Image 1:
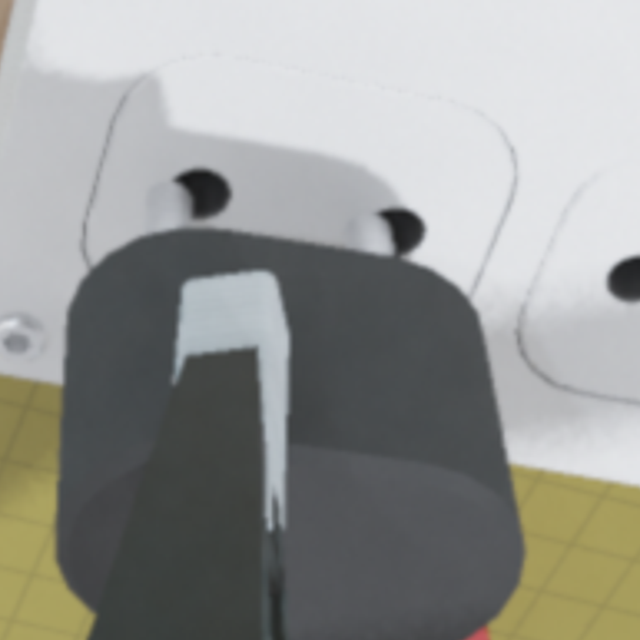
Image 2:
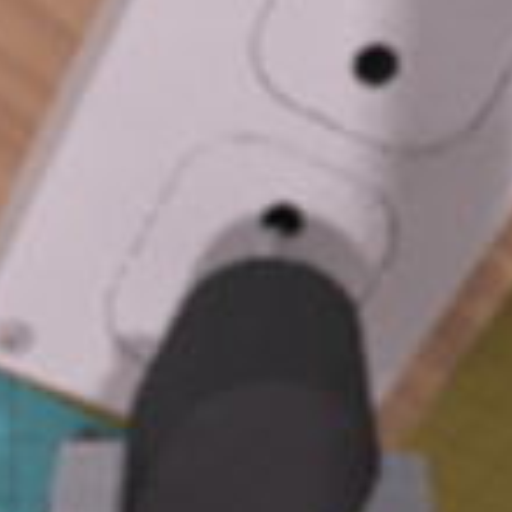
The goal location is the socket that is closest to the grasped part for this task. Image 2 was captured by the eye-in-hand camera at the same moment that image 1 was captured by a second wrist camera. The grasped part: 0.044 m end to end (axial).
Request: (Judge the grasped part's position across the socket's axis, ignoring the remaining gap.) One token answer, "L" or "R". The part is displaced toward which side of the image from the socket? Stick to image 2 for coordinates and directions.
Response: L
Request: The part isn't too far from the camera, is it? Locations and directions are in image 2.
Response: Yes, it is.
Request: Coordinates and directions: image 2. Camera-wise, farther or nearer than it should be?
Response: Farther
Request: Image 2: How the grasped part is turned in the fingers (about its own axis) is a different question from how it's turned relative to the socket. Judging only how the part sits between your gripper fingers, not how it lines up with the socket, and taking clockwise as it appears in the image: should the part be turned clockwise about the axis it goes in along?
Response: No
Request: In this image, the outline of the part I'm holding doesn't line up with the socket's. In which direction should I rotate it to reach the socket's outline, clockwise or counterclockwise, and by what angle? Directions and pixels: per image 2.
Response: Clockwise, 1.9°.
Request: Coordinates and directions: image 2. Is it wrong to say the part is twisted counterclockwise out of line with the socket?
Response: No
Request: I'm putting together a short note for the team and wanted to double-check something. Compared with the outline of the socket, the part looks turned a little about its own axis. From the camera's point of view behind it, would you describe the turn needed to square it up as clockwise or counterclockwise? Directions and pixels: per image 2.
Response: Clockwise
